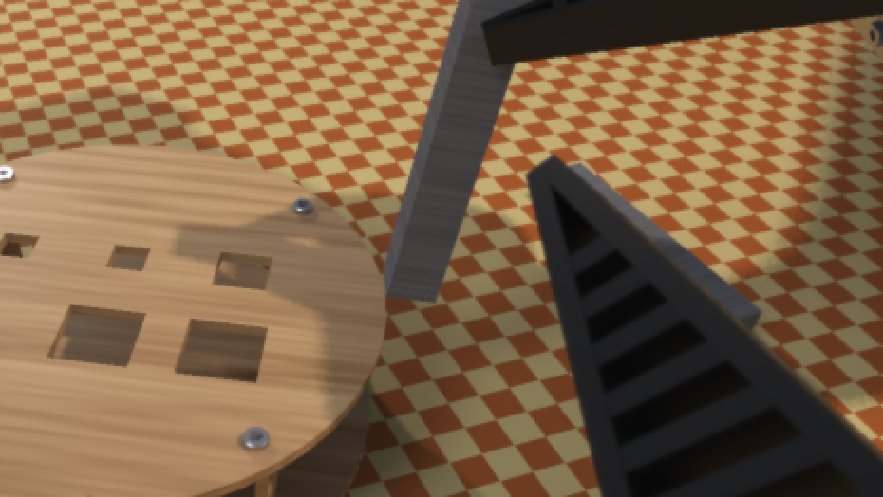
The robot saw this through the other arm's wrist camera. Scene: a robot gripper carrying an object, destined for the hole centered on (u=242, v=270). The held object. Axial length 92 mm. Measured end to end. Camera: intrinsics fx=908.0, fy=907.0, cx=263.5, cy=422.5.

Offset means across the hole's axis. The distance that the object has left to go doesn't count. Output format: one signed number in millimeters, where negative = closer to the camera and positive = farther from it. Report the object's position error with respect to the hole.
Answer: -2.5

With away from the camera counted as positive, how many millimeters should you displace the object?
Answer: 2.5 mm

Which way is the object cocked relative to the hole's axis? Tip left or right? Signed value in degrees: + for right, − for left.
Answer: -7

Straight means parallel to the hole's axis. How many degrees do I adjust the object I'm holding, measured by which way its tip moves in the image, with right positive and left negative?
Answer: 7°

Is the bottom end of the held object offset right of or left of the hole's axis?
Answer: Right

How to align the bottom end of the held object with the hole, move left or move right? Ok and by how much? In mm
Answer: Left, 44.6 mm

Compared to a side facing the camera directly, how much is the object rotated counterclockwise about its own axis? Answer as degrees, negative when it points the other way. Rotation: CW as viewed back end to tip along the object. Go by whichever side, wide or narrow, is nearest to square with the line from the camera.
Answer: 15

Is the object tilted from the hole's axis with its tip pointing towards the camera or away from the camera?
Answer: Towards

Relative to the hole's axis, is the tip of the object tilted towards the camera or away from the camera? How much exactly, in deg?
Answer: Towards, 6°
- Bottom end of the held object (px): (408, 286)
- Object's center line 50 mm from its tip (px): (464, 104)
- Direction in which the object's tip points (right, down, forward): [-0.15, 0.73, 0.66]
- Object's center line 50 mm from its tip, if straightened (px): (440, 111)
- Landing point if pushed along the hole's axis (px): (407, 290)
